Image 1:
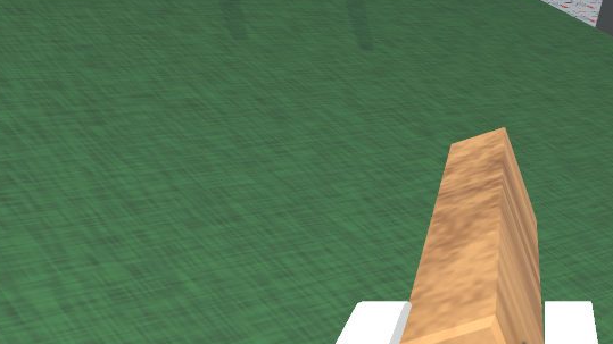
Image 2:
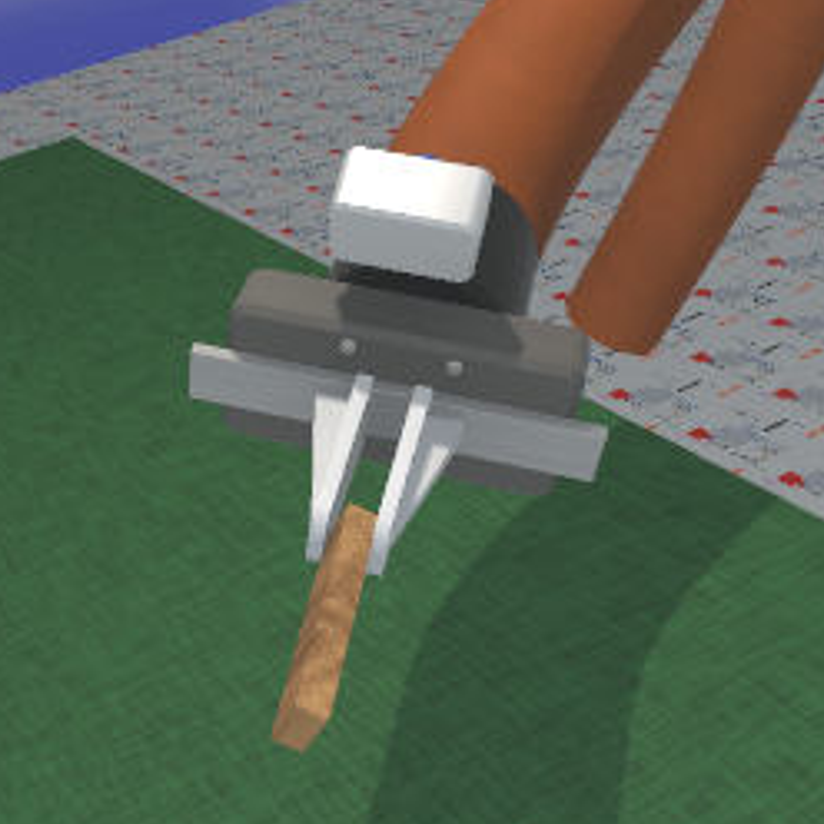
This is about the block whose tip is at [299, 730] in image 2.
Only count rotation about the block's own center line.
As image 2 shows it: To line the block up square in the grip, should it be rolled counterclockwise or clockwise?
counterclockwise

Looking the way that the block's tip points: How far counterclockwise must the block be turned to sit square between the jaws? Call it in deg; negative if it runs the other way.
-18

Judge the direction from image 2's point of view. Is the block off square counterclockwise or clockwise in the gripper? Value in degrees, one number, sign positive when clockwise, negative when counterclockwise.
18

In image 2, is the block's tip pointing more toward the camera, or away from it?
toward

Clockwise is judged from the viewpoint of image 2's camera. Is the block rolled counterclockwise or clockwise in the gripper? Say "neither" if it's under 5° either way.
clockwise
